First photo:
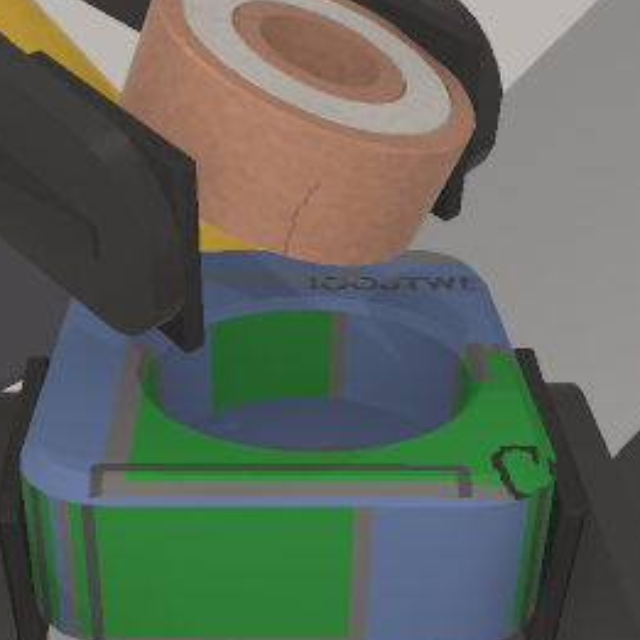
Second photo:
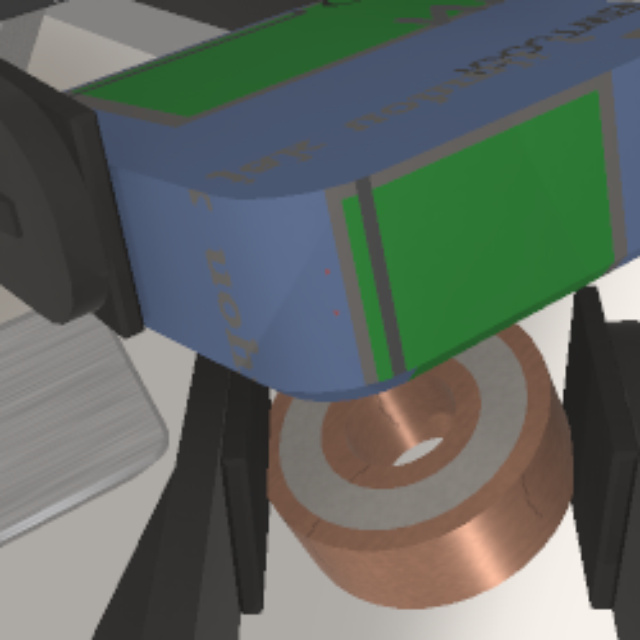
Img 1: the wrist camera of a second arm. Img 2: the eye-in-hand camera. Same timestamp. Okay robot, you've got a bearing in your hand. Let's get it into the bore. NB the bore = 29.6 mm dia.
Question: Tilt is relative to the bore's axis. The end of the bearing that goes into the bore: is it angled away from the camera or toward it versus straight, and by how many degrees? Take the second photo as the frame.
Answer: Toward the camera, 21°

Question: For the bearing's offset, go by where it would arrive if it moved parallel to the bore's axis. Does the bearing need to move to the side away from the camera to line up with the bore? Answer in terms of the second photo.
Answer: Yes

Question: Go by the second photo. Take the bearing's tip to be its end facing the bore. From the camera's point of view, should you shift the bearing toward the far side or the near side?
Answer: The far side

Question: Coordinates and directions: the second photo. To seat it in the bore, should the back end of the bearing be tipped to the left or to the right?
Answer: left

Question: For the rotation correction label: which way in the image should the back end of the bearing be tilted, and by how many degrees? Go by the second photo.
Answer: Left, 12°
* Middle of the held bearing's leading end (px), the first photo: (270, 163)
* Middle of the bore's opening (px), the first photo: (309, 365)
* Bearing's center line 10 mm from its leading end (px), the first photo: (314, 63)
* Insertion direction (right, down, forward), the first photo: [0.02, 0.84, 0.53]
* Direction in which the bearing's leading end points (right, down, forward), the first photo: [-0.34, 0.68, 0.66]
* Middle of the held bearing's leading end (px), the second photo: (399, 417)
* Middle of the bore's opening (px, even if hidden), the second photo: (351, 228)
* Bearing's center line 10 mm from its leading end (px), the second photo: (431, 475)
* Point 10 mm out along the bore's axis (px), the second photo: (370, 323)
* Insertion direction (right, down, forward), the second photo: [-0.20, -0.85, -0.49]
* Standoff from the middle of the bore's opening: 16.5 mm
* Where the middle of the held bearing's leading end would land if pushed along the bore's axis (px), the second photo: (367, 257)
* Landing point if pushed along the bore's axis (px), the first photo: (269, 332)

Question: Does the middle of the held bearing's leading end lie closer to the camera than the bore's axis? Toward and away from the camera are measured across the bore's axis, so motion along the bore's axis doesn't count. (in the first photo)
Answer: No

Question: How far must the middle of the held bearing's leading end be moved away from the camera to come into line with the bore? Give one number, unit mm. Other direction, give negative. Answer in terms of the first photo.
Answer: -7.1

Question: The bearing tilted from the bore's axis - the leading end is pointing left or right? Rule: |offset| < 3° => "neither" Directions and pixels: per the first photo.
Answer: Left

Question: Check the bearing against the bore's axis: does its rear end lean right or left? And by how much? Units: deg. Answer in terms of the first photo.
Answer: 22° right
